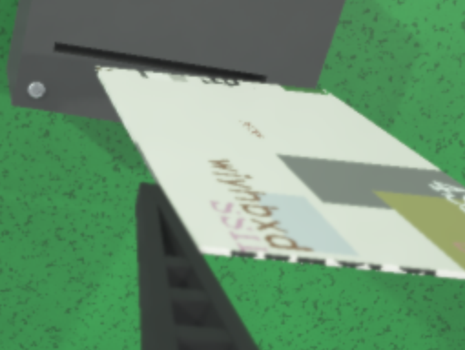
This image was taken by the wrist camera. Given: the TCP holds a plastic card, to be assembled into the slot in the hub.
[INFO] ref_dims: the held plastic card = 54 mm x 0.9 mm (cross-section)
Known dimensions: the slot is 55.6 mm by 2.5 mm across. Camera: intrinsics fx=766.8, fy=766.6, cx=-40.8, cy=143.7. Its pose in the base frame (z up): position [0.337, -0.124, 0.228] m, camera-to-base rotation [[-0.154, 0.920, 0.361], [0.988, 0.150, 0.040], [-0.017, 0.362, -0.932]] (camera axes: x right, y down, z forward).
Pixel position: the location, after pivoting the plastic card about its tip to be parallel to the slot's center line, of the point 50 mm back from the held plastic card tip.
[293, 162]
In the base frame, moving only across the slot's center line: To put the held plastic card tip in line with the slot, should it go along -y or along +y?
-y
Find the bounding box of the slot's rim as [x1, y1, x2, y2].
[53, 42, 267, 84]
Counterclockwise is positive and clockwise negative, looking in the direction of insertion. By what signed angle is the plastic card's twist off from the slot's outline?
+3°
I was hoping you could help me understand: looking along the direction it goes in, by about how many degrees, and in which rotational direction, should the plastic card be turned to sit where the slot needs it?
3° clockwise
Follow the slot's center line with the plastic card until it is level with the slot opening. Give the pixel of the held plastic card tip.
[189, 59]
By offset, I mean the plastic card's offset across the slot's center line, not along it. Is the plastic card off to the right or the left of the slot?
It's off to the right.
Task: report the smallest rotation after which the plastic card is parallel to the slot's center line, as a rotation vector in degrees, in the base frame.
[0, 0, 0]
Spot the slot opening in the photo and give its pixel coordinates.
[160, 63]
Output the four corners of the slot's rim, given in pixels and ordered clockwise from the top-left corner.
[55, 42], [267, 75], [264, 84], [53, 51]
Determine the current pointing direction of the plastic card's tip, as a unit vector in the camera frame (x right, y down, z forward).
[0.02, -0.36, 0.93]
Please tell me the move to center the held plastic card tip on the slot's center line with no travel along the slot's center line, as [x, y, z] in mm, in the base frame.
[2.3, -6.8, 0.0]
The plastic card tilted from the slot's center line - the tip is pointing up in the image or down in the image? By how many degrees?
0°
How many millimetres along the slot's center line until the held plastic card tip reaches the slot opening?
19 mm
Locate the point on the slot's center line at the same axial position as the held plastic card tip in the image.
[178, 84]
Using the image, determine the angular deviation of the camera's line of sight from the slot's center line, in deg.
20°
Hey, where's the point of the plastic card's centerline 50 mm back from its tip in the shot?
[293, 162]
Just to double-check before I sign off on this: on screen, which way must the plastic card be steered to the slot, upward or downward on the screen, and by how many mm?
Downward, 1 mm
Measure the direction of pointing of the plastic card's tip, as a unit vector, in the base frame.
[0.00, 0.00, -1.00]
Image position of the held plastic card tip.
[210, 79]
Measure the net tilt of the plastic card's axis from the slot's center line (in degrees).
0°
